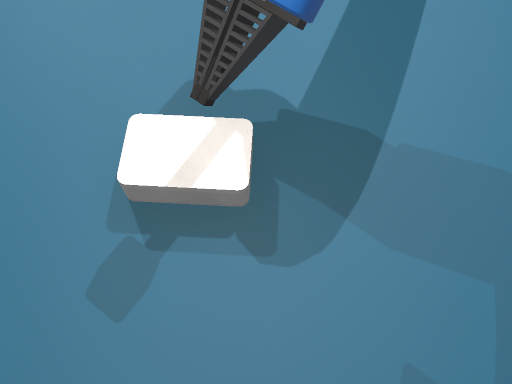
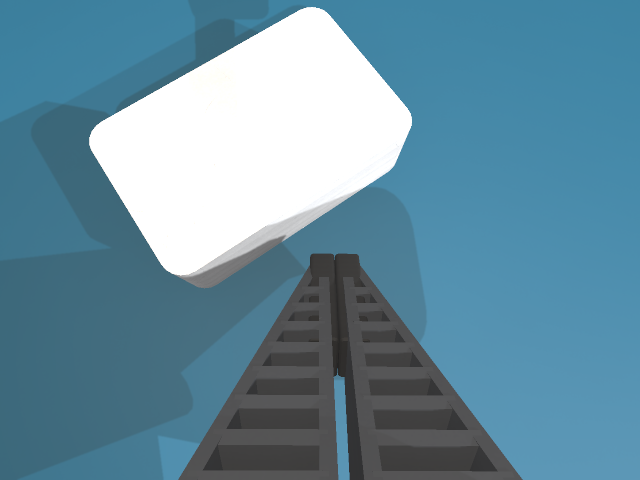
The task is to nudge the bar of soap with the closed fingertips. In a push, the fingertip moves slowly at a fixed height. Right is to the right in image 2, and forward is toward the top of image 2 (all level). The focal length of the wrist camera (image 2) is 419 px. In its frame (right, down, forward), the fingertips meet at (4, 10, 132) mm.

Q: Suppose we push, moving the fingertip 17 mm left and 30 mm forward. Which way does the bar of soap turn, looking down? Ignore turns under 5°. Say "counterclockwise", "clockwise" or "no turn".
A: no turn

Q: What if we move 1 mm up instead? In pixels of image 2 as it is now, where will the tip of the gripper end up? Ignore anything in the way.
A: (334, 270)

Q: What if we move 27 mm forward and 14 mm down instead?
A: (331, 204)

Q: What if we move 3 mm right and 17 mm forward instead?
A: (343, 220)

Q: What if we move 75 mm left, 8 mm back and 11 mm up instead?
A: (69, 290)
